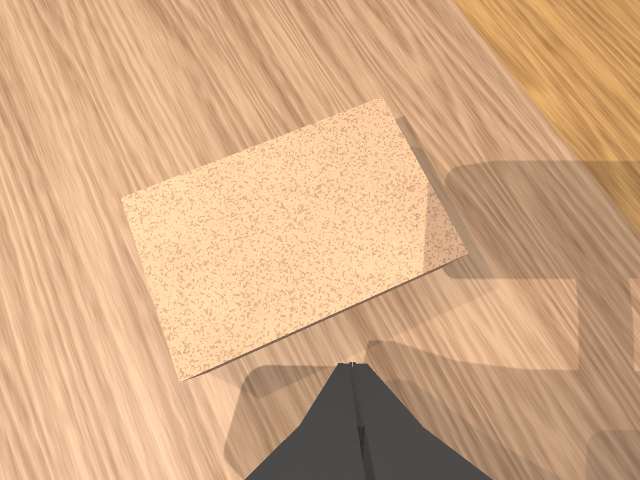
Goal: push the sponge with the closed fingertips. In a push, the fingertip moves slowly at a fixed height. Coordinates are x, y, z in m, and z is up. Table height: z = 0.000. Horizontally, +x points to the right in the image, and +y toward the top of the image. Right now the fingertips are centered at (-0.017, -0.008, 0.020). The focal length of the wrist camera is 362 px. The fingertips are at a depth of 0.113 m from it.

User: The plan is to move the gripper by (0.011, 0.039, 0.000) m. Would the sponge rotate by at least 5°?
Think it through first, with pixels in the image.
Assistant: The push goes from (351, 378) to (381, 255).
In the image, it goes mostly up.
The center of mass is at (294, 235). Projected to the push's height, it's at (292, 230).
The push's line passes right of the center of mass.
Pushing up, right of the center of mass, turns it counterclockwise.
Answer: Yes.
